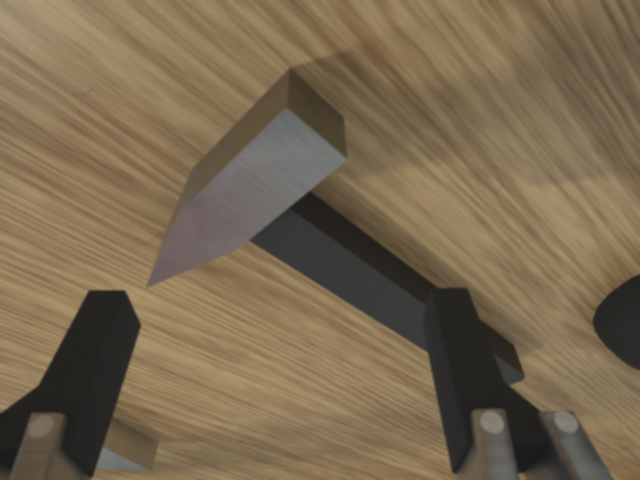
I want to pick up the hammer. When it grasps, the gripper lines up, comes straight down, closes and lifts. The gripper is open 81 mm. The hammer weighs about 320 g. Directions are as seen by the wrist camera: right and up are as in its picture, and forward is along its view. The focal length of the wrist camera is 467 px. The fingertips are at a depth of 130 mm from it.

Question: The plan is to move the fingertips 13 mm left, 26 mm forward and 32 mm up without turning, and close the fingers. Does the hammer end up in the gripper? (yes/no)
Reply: yes

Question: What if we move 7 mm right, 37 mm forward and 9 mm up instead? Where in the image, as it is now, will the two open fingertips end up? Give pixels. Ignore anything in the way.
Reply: [196, 268] and [423, 266]

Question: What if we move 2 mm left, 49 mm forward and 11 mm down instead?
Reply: [179, 318] and [390, 317]

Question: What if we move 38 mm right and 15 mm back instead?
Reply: [265, 317] and [593, 315]

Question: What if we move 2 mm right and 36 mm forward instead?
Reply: [181, 294] and [409, 292]

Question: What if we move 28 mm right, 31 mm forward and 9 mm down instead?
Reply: [250, 322] and [485, 321]
